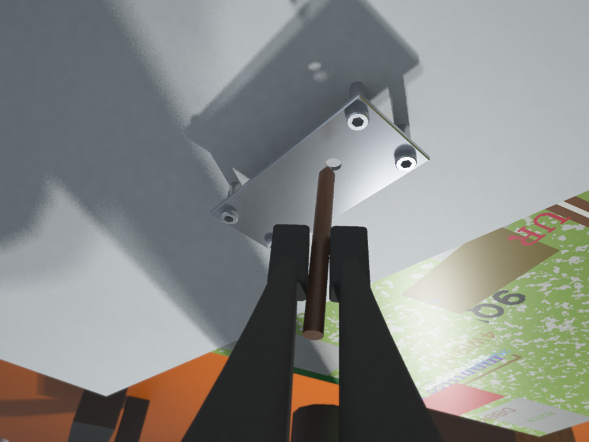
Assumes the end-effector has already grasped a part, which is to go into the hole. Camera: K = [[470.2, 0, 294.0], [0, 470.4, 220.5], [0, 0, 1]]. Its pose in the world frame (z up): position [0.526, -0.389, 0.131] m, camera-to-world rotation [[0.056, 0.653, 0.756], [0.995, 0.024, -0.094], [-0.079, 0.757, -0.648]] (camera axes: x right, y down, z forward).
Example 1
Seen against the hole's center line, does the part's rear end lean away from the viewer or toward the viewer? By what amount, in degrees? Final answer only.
Away, 1 degree
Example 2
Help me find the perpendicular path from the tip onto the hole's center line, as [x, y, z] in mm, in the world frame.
[5.0, 1.7, 0.0]
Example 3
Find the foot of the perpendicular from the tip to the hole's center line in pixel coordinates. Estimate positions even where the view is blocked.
(332, 179)
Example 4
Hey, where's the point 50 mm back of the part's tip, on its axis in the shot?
(315, 310)
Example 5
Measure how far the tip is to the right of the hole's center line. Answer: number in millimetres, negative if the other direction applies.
-2
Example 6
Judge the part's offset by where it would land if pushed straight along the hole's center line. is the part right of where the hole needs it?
no
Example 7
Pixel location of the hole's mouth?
(333, 164)
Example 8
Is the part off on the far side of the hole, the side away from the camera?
No
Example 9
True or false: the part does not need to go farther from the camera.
False
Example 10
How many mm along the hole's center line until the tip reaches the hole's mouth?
7 mm
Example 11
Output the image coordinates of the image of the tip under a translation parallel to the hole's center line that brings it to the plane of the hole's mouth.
(328, 153)
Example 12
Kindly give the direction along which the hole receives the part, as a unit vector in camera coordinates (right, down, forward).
[0.08, -0.76, 0.65]
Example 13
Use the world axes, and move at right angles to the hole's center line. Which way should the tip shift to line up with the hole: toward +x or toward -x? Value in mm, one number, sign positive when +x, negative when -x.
5
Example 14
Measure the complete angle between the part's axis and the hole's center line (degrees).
2 degrees
